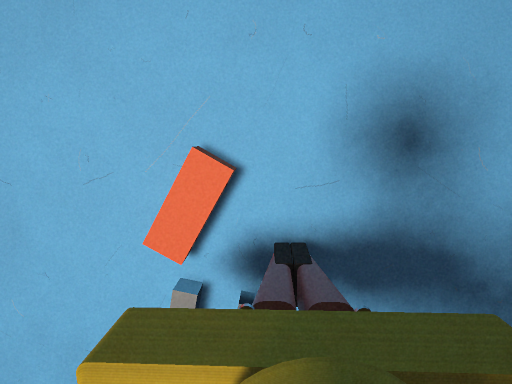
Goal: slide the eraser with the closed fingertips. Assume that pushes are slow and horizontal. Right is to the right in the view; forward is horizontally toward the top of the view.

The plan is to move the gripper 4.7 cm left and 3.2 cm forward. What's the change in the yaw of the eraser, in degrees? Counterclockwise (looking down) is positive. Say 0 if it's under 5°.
30

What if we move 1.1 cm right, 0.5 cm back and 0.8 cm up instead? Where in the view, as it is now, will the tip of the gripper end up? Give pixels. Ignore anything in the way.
[313, 278]

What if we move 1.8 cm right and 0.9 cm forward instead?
[326, 245]
